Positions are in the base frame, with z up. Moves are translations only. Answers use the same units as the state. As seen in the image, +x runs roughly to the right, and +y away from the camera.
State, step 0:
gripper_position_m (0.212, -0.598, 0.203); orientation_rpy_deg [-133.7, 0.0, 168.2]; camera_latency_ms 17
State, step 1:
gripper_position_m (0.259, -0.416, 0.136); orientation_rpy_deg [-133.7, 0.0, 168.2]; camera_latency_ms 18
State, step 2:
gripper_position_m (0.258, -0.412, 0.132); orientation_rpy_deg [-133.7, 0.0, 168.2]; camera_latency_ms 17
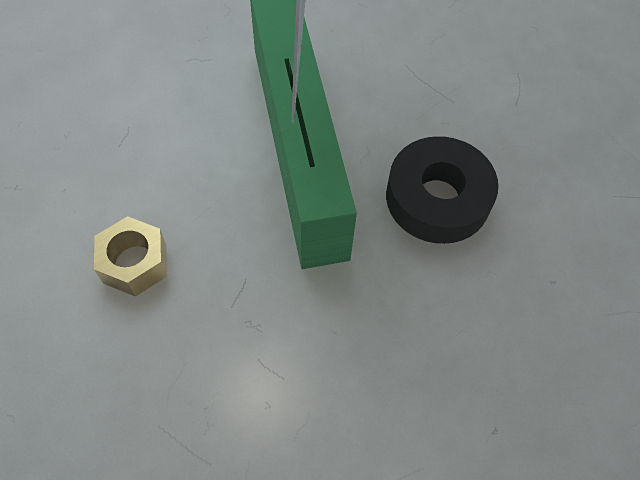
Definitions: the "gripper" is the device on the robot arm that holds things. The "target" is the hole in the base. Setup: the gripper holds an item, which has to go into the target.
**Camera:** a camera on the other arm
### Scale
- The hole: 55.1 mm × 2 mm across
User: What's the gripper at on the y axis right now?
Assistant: -0.412 m
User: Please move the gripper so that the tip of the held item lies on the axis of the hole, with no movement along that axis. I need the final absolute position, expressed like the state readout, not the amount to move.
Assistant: (0.257, -0.417, 0.132)
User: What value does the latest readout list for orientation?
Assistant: [-133.7, 0.0, 168.2]
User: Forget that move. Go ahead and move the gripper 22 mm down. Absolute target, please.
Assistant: (0.258, -0.412, 0.110)
